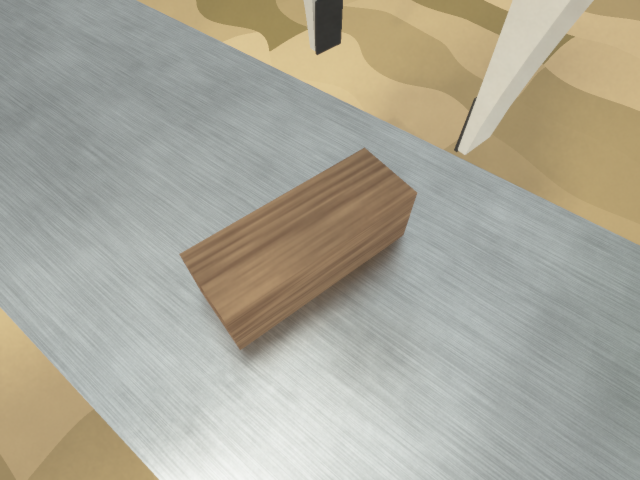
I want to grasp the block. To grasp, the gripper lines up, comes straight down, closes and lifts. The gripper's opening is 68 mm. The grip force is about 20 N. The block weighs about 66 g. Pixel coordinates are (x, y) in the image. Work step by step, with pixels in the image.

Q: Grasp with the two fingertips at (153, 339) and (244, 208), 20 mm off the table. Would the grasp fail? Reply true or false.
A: Way in: clear.
The fingers overlap it by 13 mm from their tips.
They meet a corner or a slope.
That's too steep for friction to hold.
Answer: true
